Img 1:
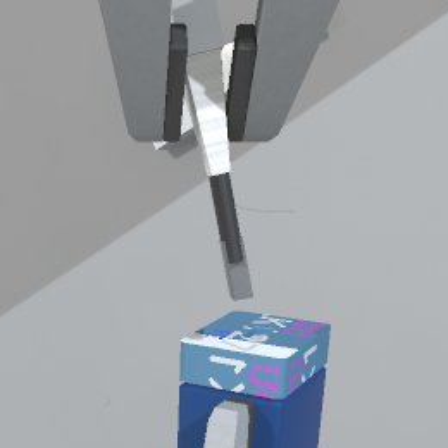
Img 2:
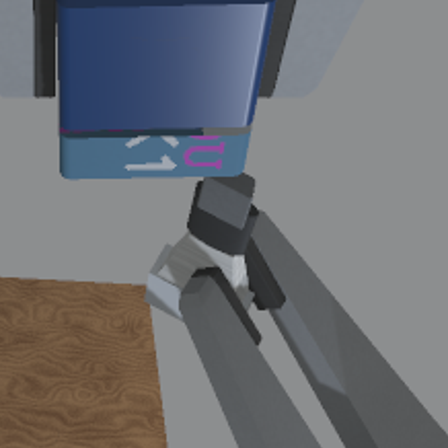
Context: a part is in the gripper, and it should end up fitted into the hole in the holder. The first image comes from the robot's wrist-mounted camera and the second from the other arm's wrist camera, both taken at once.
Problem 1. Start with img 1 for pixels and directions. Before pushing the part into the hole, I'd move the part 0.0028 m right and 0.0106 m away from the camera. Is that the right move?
No. Swing the part's rear end 14° right and 6° toward the camera, pivoting on its leading end. Roll it 30° clockwise, as seen from its rear end. Then make that move, and slide it straight in.
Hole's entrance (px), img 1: [257, 332]
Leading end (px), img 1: [241, 296]
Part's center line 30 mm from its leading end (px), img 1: [200, 72]
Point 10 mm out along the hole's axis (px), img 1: [262, 268]
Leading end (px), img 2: [233, 178]
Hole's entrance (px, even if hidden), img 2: [149, 122]
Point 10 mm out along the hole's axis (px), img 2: [144, 182]
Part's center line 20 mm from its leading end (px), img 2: [212, 248]
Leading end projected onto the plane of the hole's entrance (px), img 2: [242, 128]
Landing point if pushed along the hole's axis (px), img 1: [237, 352]
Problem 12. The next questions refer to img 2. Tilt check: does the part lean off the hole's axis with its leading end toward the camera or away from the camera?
Toward
